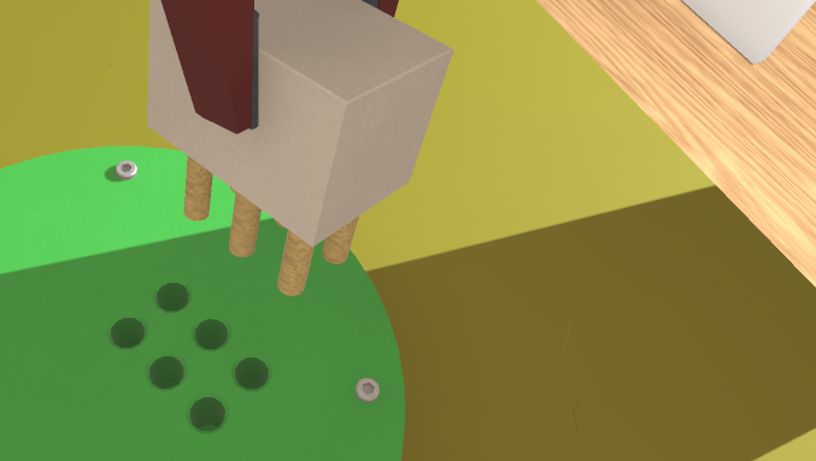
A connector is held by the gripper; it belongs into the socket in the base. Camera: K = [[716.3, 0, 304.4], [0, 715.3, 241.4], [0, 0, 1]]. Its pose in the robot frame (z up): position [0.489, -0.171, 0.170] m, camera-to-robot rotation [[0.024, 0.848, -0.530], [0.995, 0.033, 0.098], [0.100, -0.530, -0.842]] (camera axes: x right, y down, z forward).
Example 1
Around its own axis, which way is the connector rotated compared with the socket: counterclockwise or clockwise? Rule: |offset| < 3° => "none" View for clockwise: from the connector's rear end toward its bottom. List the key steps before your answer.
Across its bottom, its midline runs from (214, 195) to (320, 275)
Matched to the socket, that would run from (214, 195) to (320, 275)
So it's rolled about 0°
Final answer: none

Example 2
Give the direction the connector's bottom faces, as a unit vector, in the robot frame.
[0.25, -0.07, -0.97]

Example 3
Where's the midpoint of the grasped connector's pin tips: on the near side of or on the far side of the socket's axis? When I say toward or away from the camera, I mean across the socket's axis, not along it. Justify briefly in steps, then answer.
Bottom at (264, 233), socket at (189, 351)
Gap along the axis ≈ 25.1 mm
Pushed straight in, it lands at (258, 296)
Its miss has a component of 54.8 px to the far side
Scale that way ≈ 4.36 px/mm
Offset = 54.8 / 4.36 = 12.6 mm
Final answer: far side

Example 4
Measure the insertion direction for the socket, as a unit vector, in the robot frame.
[0.00, 0.00, -1.00]

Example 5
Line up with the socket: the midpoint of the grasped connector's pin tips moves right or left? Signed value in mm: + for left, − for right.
14.2

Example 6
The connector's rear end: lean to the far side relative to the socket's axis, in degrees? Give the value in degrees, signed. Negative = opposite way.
14

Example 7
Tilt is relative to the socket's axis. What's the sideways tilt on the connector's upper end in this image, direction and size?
Right, 5°

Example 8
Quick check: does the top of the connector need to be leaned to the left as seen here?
Yes.

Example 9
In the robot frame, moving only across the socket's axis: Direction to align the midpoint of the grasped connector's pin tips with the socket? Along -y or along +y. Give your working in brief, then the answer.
Move right ≈ -14.2 mm, along [-0.02, 1.00, 0.00]
Move to the far side ≈ -12.6 mm, along [-1.00, -0.02, 0.00]
y: -14.2 × 1.0 + -12.6 × -0.02 = -13.9 mm
Final answer: -y
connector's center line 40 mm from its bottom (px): (299, 35)
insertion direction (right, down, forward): [-0.10, 0.53, 0.84]
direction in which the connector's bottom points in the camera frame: [-0.16, 0.72, 0.68]
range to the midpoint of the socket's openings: 14.9 cm
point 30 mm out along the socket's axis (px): (182, 279)
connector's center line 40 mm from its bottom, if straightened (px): (280, 76)
